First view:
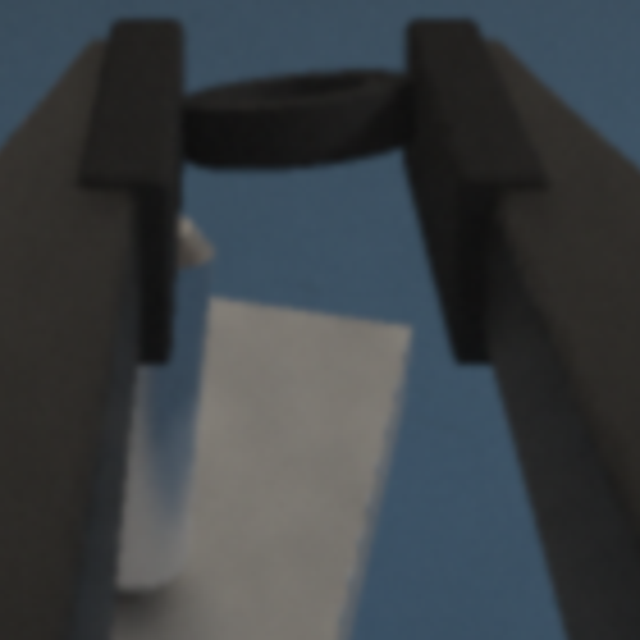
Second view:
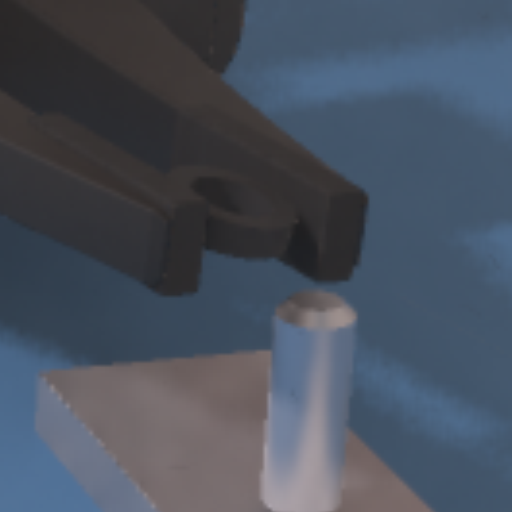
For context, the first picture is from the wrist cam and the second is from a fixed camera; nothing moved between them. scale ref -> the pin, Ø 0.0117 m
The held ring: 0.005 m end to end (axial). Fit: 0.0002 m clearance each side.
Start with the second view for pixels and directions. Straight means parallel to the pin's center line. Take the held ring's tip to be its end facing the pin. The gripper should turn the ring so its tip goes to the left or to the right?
So the tip goes to the right.
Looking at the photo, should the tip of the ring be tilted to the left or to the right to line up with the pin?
To the right.
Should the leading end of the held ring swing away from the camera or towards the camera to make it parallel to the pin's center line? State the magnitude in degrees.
towards, 1 degree
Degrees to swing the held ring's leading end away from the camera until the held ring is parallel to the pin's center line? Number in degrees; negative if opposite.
-1
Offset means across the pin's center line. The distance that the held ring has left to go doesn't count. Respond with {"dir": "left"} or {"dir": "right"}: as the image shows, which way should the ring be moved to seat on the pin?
{"dir": "right"}
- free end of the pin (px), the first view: (149, 224)
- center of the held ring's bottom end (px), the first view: (301, 149)
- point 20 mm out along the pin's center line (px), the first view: (166, 2)
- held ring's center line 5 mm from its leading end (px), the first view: (294, 89)
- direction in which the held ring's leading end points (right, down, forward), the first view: [0.11, 0.99, 0.04]
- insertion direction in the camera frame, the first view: [-0.08, 0.98, 0.19]
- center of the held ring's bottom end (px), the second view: (220, 228)
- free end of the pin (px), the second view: (316, 300)
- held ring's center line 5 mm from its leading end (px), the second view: (231, 197)
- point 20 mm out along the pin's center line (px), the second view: (327, 169)
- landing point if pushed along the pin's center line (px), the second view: (216, 295)
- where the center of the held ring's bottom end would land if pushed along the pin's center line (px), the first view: (290, 266)
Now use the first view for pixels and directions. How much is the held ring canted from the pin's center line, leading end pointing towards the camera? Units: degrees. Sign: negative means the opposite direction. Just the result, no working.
8
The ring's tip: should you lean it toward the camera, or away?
away
